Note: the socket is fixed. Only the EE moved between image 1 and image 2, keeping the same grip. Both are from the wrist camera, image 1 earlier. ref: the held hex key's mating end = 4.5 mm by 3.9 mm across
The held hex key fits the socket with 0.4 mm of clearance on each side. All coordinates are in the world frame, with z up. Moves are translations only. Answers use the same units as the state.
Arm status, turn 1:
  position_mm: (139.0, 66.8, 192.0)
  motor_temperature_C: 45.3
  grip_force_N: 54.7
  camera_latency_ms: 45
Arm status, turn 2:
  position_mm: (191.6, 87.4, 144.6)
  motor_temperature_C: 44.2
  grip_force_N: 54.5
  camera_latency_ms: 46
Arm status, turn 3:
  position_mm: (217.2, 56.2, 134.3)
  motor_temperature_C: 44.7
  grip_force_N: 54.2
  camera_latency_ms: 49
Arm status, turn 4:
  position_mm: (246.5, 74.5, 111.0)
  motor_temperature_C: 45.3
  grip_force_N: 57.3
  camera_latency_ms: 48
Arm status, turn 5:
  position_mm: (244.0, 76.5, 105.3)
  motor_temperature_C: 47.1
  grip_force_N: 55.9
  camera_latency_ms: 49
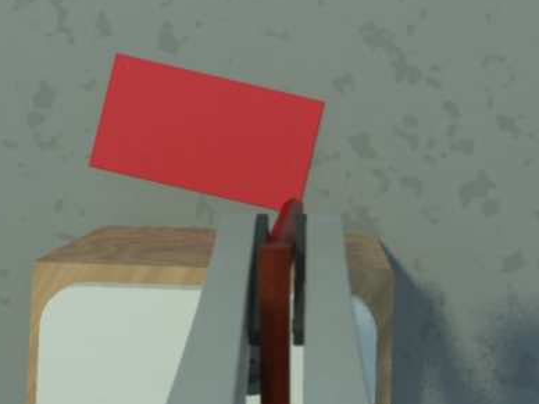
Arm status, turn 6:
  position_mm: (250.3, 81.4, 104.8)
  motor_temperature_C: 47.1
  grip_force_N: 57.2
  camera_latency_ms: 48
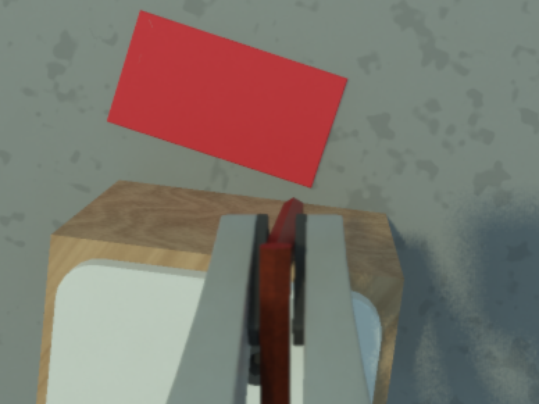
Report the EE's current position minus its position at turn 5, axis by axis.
(6.3, 4.9, -0.5)
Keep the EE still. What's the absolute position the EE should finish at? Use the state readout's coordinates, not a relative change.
(250.3, 81.4, 104.8)
